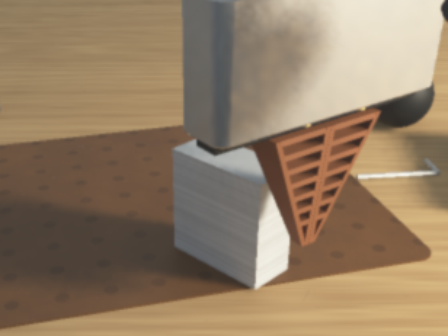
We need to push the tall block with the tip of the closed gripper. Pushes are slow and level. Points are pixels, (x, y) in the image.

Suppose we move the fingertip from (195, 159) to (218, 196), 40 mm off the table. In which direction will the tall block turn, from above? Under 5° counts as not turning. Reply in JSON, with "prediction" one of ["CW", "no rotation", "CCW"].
{"prediction": "CCW"}
